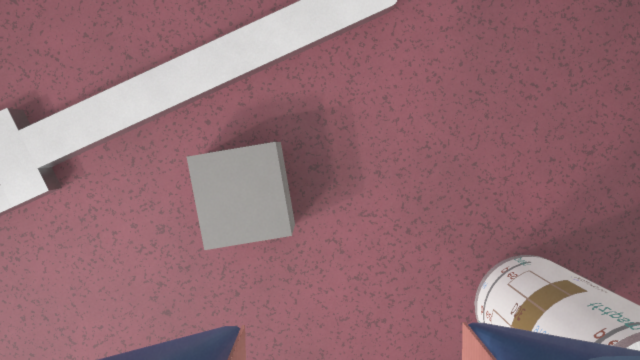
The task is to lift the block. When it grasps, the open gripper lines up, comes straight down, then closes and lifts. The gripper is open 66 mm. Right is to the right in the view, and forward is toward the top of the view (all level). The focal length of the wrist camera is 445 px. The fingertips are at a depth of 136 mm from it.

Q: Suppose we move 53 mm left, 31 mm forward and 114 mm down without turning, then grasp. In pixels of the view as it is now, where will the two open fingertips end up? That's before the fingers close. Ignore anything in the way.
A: [182, 202] and [301, 201]

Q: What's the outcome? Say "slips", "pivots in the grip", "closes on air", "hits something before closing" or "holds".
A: closes on air

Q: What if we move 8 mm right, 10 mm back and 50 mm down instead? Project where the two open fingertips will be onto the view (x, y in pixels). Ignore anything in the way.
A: [285, 318] and [442, 316]

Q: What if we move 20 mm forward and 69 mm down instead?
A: [269, 238] and [414, 236]

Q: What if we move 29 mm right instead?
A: [342, 350] and [558, 347]

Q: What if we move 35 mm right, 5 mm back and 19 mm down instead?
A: [355, 338] and [544, 335]
